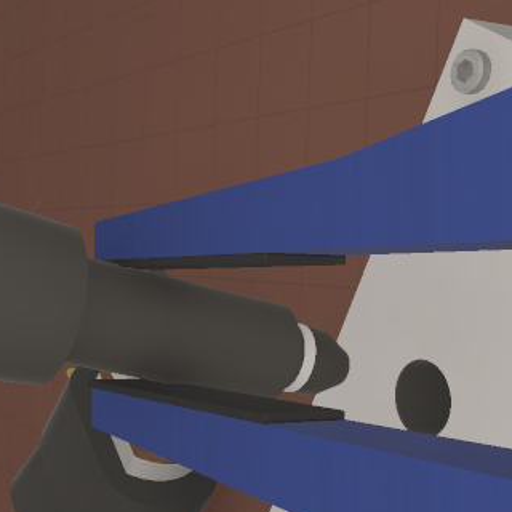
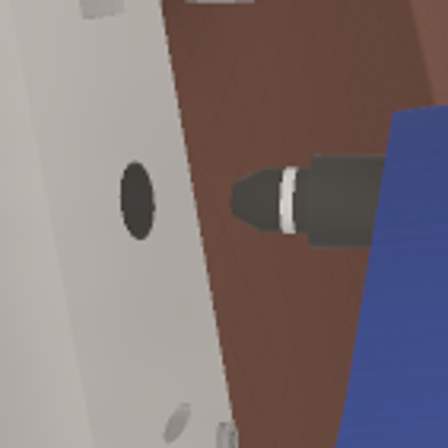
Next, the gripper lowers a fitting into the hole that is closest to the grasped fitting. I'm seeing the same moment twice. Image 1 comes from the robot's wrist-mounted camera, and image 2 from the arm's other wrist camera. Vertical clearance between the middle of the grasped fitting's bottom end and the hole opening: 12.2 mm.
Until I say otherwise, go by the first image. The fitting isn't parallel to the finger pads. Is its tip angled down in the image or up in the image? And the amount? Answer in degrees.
11° down
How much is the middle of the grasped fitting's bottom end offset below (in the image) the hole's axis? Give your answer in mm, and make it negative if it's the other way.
-4.6
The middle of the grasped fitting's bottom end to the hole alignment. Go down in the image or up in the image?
down
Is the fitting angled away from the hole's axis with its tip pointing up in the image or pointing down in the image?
down
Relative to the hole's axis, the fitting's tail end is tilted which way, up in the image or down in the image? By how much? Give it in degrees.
11° up
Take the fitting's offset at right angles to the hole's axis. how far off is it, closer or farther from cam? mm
farther, 2.3 mm
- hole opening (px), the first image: (422, 398)
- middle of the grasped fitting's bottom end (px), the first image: (337, 367)
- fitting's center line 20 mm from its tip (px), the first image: (212, 339)
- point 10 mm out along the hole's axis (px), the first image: (363, 401)
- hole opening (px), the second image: (138, 200)
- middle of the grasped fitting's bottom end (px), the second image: (234, 199)
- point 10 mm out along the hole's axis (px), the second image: (206, 192)
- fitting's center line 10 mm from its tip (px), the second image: (305, 200)
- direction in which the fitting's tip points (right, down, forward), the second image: [-1.00, -0.02, 0.02]
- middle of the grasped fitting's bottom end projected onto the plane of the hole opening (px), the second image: (154, 208)
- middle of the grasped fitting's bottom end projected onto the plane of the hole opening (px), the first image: (408, 365)
